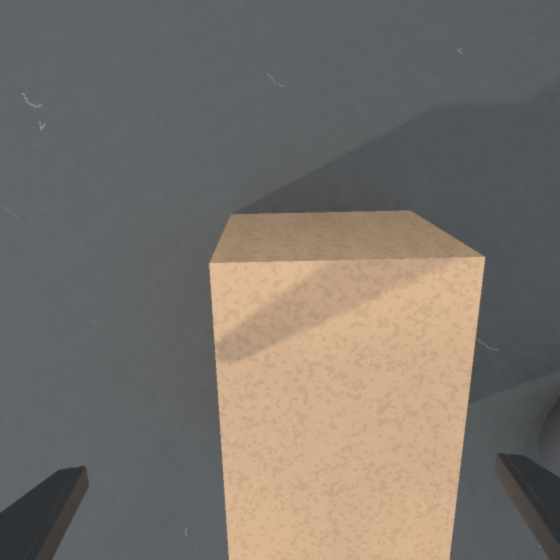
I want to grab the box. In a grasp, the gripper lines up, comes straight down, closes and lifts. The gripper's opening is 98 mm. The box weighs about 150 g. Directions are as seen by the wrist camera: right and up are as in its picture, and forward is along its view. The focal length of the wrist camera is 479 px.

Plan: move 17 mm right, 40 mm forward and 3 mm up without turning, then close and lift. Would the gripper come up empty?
No.
